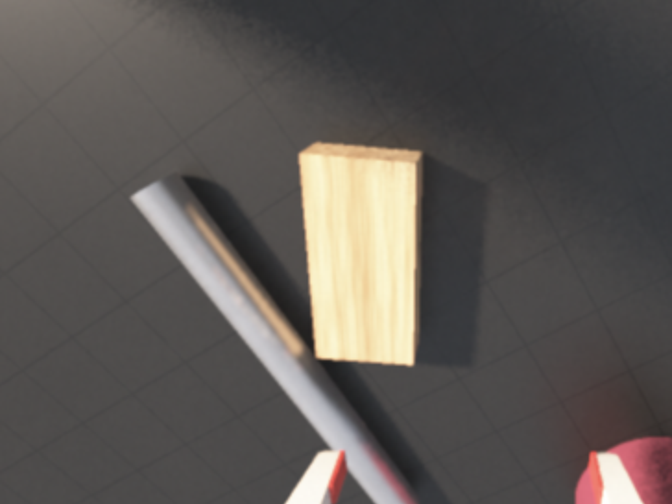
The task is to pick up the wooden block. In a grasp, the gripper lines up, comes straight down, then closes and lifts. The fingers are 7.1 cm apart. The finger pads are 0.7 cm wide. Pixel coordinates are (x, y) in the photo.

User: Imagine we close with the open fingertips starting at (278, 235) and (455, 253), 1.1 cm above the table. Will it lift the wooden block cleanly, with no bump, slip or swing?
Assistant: Yes.
